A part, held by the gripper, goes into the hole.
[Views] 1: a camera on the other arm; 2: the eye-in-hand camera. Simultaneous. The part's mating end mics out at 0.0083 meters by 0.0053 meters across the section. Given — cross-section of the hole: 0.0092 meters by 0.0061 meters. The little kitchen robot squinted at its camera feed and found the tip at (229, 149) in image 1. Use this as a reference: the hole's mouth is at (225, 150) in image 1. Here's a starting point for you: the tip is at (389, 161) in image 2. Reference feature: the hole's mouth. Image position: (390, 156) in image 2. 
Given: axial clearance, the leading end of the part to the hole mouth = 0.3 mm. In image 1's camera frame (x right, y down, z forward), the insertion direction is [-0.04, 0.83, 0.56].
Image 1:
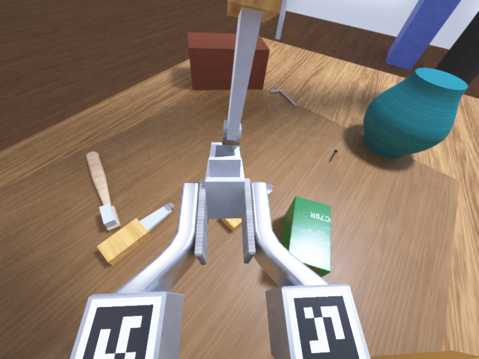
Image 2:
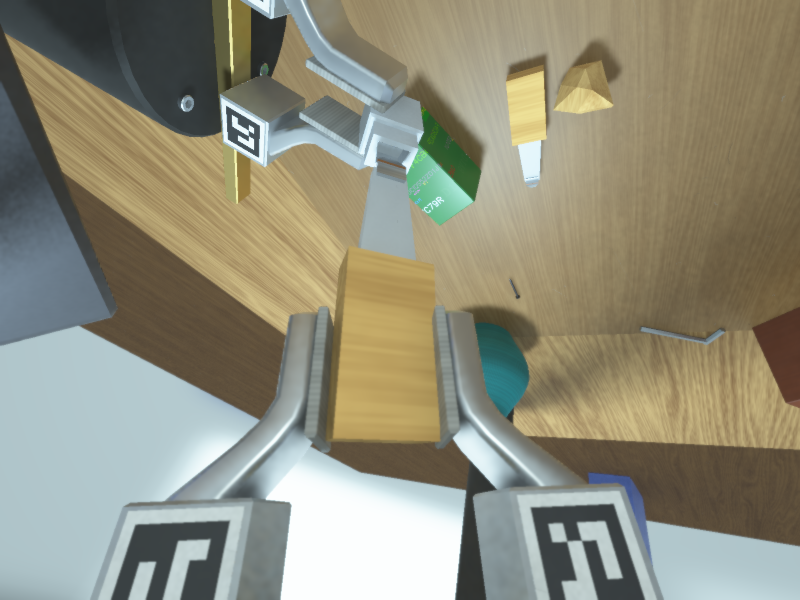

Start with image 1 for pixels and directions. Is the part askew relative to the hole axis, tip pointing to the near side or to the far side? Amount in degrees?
near side, 0.1°
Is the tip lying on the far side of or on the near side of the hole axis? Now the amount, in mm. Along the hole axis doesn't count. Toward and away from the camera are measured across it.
0.0 mm
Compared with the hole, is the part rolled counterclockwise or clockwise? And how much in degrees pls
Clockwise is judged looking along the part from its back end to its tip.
clockwise, 0.2°
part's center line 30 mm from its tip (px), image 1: (245, 40)
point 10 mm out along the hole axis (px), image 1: (224, 120)
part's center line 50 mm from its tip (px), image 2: (384, 325)
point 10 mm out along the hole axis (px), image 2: (391, 179)
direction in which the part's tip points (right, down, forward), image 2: [0.01, -0.90, 0.44]
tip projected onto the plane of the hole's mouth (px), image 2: (389, 160)
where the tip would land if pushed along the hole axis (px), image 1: (229, 150)
